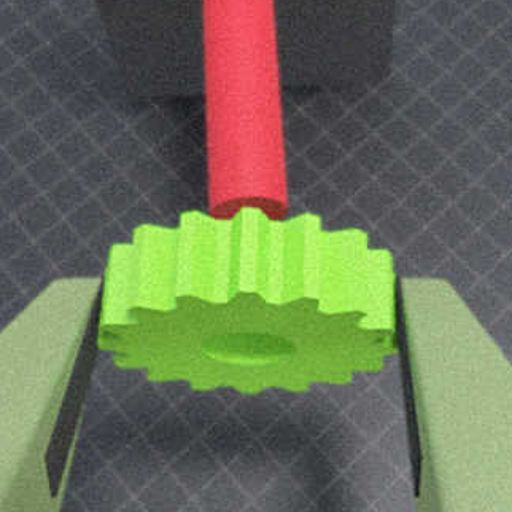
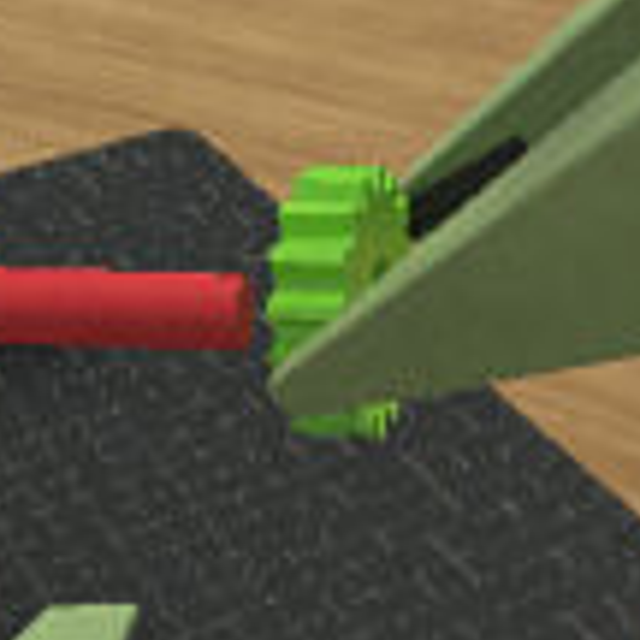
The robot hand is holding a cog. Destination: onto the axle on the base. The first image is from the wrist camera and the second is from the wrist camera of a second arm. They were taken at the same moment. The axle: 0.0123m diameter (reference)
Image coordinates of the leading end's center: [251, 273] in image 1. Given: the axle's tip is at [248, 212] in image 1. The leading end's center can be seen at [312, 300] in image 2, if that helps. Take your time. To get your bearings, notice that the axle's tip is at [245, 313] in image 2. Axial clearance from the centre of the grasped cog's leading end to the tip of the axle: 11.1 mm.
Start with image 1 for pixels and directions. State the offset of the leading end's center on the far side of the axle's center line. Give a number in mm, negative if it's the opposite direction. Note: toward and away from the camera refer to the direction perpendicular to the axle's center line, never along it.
-2.8
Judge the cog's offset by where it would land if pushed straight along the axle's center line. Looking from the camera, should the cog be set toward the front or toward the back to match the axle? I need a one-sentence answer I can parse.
It should be set toward the back.
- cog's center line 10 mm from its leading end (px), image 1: [249, 338]
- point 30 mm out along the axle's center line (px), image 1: [259, 405]
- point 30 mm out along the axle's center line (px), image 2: [429, 318]
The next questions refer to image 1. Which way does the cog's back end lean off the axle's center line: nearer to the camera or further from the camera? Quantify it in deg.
nearer, 3°
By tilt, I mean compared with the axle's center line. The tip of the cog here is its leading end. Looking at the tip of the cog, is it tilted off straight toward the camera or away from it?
Away
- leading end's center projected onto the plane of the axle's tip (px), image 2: [244, 298]
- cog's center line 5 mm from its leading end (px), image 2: [342, 300]
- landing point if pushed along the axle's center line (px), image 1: [248, 205]
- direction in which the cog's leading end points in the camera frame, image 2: [-0.98, -0.02, 0.20]
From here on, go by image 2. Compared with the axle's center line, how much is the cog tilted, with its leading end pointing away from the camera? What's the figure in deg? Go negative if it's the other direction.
6
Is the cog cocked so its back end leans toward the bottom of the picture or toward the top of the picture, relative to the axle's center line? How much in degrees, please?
0°
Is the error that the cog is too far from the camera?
No
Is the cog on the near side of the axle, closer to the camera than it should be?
Yes
